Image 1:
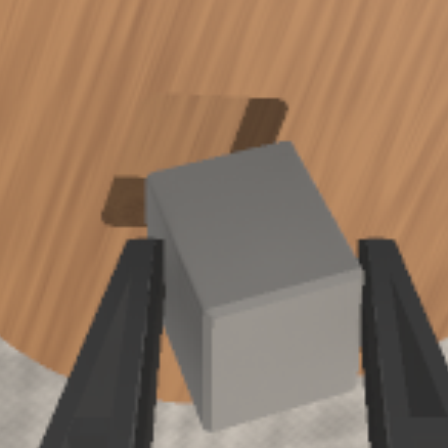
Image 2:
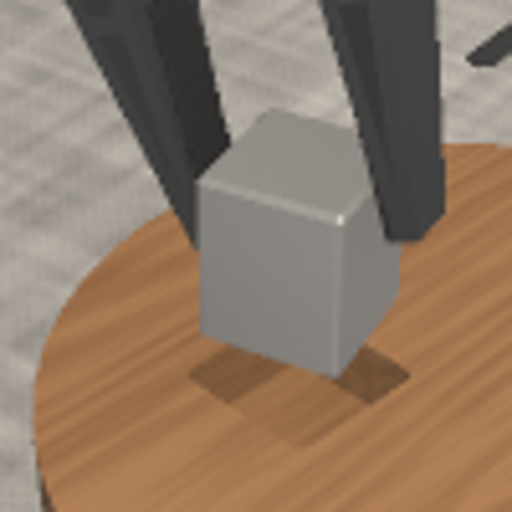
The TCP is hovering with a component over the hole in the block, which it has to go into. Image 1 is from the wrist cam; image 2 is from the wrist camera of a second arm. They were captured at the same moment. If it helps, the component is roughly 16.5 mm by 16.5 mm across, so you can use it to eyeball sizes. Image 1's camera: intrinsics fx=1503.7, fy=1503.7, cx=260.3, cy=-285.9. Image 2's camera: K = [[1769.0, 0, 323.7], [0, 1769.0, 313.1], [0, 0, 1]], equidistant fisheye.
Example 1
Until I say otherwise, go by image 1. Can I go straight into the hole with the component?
No. Roll the component 18° clockwise, as seen from its rear end. Then guide it straight in.
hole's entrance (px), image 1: (195,162)
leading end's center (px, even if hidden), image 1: (217,210)
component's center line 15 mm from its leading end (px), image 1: (265,313)
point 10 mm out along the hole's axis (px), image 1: (223,223)
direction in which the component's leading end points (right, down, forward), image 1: [-0.34, -0.41, 0.85]
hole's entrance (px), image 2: (299,374)
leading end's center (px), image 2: (300,318)
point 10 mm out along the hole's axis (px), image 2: (300,303)
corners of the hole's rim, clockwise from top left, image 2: (182,373), (298,303), (415,374), (300,453)
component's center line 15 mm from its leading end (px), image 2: (302,204)
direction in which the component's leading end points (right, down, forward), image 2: [-0.03, 0.79, 0.61]
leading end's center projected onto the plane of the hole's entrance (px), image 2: (299,374)
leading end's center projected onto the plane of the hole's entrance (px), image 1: (195,162)
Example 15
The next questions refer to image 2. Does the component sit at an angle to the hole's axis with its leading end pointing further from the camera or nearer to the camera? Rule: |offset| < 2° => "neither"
neither
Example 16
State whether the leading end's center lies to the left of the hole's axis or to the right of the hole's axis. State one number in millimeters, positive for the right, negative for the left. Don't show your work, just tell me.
0.0
